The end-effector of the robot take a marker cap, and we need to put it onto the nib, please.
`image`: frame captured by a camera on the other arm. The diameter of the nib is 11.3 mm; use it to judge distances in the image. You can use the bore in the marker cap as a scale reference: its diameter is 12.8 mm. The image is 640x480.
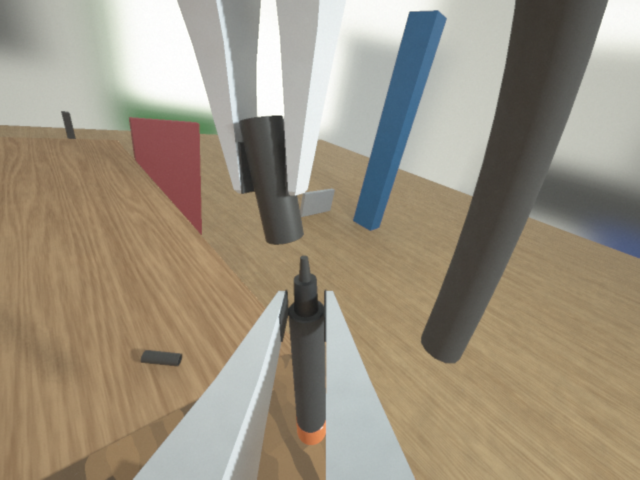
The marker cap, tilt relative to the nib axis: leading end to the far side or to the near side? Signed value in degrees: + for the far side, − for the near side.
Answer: -5
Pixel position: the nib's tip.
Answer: [304, 257]
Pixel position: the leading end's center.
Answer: [285, 237]
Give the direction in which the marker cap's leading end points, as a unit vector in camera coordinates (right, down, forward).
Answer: [0.14, 0.94, 0.31]
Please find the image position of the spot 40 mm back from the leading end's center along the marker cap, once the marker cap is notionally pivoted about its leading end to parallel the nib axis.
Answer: [277, 133]
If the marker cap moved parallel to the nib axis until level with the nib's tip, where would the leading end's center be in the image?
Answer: [286, 257]
